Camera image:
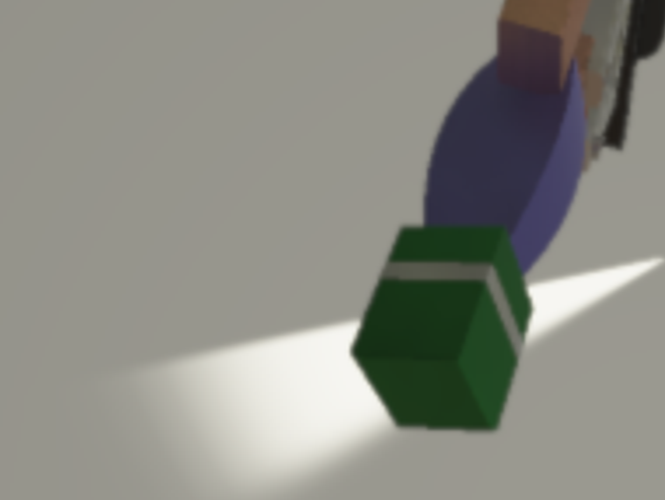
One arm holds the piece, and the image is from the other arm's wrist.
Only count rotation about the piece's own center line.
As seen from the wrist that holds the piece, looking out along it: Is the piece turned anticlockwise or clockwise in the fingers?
clockwise
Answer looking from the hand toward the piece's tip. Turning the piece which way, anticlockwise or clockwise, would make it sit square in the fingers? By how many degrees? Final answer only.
anticlockwise, 18°
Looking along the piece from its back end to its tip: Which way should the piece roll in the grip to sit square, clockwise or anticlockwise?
anticlockwise
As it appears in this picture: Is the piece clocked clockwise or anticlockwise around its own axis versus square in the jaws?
anticlockwise
